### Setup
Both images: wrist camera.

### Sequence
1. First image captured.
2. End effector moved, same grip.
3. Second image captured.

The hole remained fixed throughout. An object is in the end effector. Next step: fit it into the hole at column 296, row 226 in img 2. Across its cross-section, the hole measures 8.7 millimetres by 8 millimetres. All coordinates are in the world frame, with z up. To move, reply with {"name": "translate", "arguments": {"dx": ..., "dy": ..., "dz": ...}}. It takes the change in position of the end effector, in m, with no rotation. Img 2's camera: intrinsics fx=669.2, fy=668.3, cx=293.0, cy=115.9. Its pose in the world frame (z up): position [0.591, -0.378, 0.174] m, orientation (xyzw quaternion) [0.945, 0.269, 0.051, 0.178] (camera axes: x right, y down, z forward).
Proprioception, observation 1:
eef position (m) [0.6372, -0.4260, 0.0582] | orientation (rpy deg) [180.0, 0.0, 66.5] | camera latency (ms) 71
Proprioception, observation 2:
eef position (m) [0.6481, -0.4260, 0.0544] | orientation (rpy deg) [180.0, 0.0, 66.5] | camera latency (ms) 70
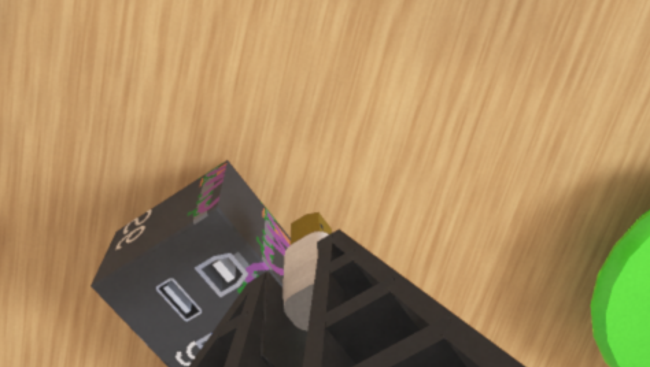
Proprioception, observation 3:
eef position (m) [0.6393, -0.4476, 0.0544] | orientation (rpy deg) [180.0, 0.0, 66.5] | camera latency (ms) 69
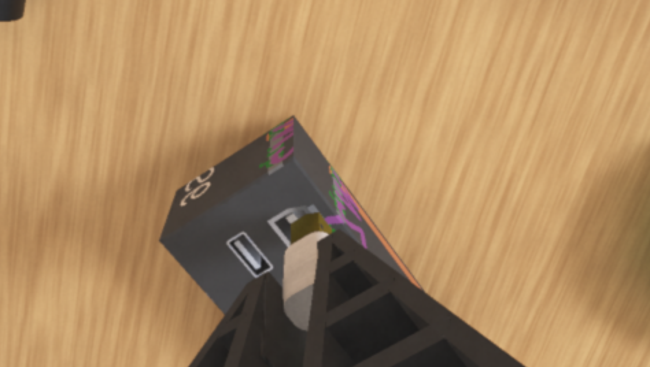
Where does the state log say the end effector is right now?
[0.6393, -0.4476, 0.0544]
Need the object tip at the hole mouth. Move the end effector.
{"name": "translate", "arguments": {"dx": -0.0022, "dy": -0.0037, "dz": -0.0035}}
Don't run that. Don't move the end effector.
{"name": "translate", "arguments": {"dx": 0.0000, "dy": 0.0000, "dz": 0.0000}}
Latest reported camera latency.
69 ms
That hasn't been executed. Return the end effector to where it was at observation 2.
{"name": "translate", "arguments": {"dx": 0.0088, "dy": 0.0216, "dz": 0.0000}}
